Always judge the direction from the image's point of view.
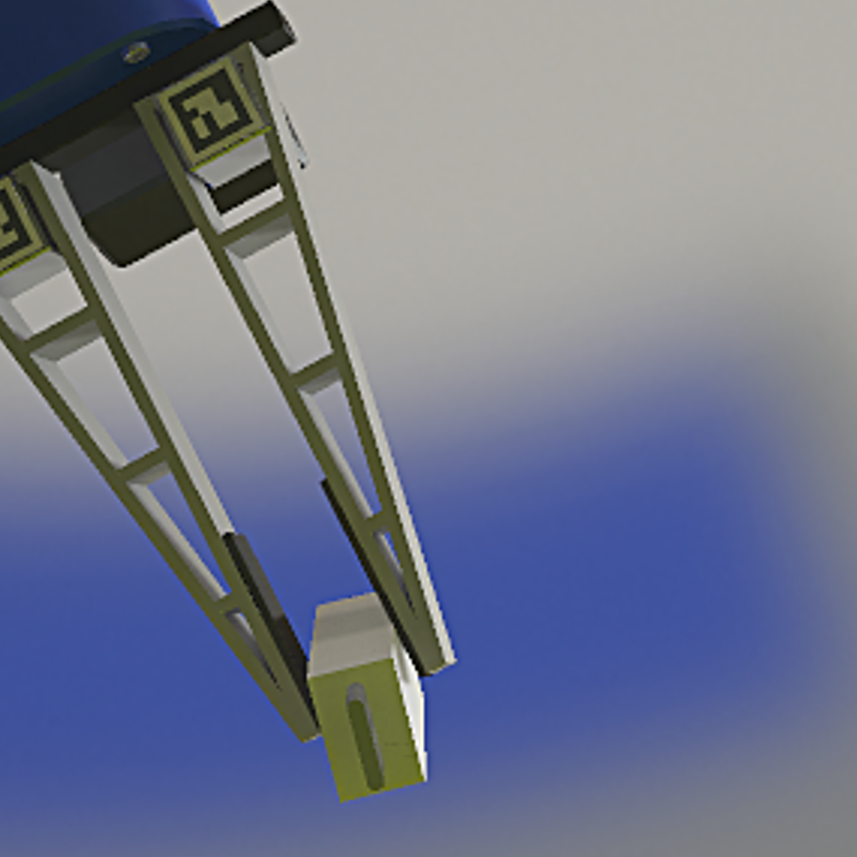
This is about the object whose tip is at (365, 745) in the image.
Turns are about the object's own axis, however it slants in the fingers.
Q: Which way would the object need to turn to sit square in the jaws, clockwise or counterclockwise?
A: counterclockwise
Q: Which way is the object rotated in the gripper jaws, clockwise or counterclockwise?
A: clockwise
